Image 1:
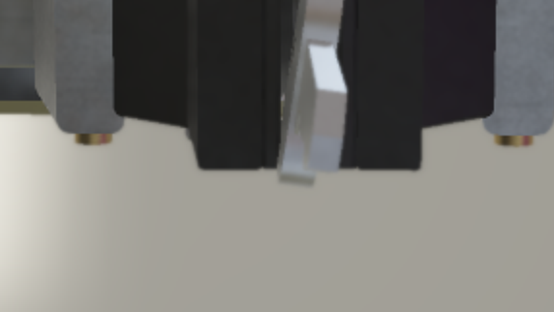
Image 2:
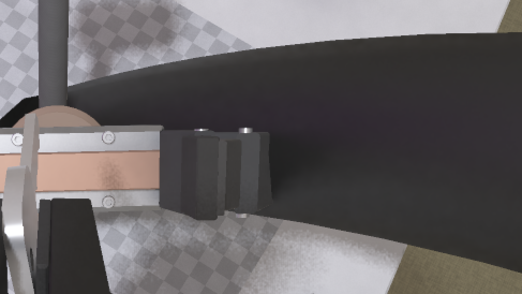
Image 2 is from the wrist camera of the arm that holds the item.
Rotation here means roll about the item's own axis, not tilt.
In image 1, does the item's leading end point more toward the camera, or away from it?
Toward
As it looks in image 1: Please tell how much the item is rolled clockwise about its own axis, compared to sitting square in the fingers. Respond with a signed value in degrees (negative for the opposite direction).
8
